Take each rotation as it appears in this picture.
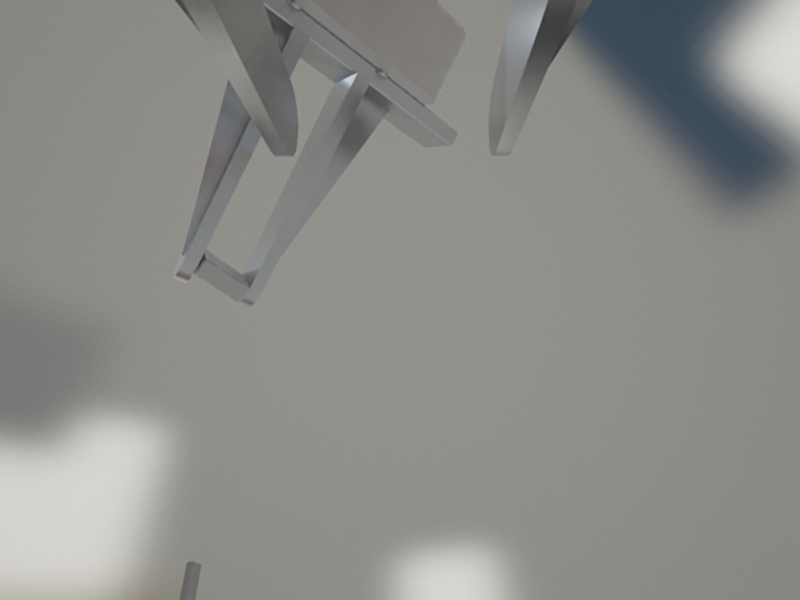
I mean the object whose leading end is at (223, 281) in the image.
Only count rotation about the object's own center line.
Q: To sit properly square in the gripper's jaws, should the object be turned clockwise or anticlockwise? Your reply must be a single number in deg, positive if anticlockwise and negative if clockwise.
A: 12.4
